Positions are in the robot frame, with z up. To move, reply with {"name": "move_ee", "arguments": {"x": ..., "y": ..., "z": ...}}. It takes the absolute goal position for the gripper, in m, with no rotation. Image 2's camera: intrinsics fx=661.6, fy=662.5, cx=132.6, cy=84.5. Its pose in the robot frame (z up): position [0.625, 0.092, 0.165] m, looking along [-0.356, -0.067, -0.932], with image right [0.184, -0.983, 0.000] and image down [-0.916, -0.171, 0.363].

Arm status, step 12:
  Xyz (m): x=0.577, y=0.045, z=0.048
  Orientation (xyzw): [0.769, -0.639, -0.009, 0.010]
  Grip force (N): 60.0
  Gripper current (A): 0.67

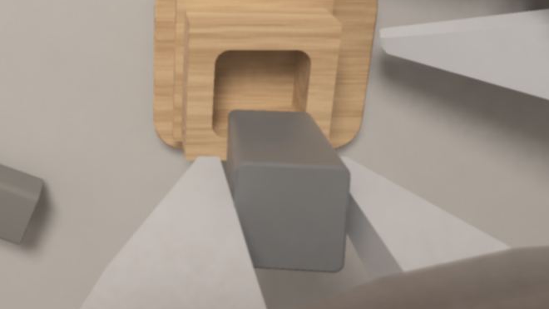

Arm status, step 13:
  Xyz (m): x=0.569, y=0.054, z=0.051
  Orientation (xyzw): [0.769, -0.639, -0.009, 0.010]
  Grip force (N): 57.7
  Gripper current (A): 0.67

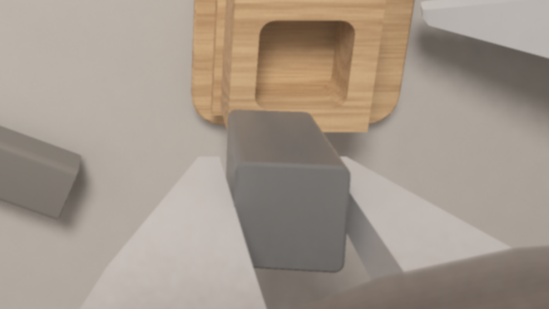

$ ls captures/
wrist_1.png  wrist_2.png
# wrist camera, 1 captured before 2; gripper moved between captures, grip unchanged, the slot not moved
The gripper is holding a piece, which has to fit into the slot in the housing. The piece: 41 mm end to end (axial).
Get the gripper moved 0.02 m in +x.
{"name": "move_ee", "arguments": {"x": 0.589, "y": 0.054, "z": 0.051}}
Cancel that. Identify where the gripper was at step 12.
x=0.577, y=0.045, z=0.048
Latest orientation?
[0.769, -0.639, -0.009, 0.010]
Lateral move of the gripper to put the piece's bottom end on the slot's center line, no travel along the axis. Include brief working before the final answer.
Now at x=0.569, y=0.054, z=0.051
Move by x=0.017, y=-0.007, z=0.000
x: 0.569 + 0.017 = 0.586
y: 0.054 - 0.007 = 0.047
z: 0.051 + 0.000 = 0.051
Answer: {"name": "move_ee", "arguments": {"x": 0.586, "y": 0.047, "z": 0.051}}
